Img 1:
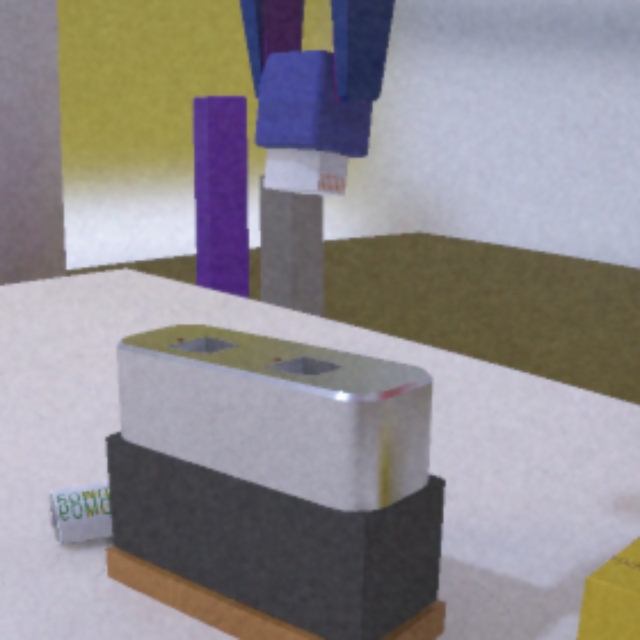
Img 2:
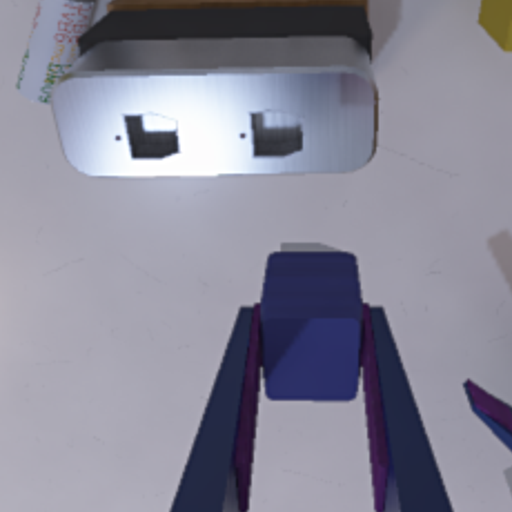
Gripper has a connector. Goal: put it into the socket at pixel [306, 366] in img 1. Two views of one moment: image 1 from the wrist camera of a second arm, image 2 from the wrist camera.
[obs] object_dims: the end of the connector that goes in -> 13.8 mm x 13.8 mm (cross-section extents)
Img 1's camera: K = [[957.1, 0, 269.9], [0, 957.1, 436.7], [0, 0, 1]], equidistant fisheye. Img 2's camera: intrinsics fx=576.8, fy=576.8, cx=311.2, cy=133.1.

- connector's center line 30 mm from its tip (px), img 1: (319, 61)

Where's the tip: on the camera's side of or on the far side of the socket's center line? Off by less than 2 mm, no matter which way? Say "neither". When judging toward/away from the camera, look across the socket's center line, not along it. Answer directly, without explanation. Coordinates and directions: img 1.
camera's side

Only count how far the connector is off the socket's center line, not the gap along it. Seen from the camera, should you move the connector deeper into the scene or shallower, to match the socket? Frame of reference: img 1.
Deeper
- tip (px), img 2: (312, 269)
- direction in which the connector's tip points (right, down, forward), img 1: [-0.09, 0.97, 0.21]
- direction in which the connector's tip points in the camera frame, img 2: [0.01, -0.31, 0.95]

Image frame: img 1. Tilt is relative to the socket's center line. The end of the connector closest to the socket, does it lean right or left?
It leans left.

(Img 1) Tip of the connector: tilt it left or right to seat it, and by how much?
Right by 6°
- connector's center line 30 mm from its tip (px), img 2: (311, 358)
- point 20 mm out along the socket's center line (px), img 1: (306, 287)
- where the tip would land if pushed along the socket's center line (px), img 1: (307, 383)
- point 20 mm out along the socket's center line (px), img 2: (273, 170)
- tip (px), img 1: (307, 192)
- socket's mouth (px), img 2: (277, 135)

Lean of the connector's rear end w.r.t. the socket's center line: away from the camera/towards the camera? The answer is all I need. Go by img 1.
away

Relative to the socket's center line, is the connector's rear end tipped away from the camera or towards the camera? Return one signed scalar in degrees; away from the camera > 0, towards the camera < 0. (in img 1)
7
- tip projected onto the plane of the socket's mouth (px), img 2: (312, 169)

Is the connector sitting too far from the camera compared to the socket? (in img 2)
Yes

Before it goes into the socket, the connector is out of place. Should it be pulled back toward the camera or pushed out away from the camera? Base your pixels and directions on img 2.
Pulled back

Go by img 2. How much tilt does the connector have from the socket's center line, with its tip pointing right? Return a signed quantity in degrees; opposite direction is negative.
1
